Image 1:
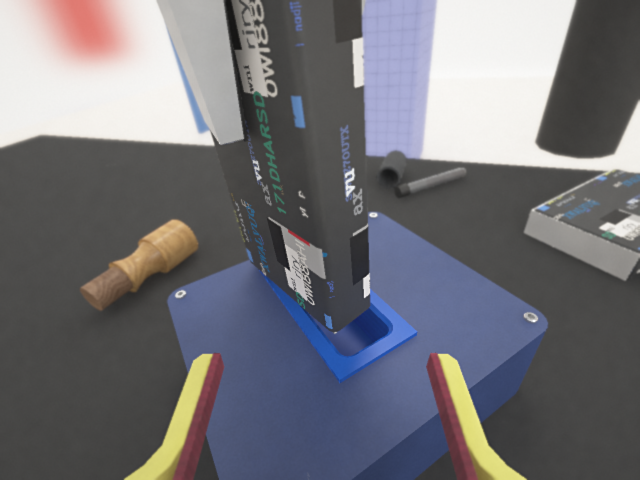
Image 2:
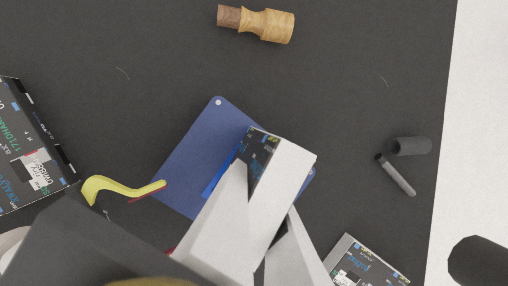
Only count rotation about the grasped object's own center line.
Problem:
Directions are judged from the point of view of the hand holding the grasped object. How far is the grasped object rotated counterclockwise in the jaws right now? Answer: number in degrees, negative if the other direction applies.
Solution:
10

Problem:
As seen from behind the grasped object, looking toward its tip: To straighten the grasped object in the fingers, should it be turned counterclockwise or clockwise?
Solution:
Clockwise
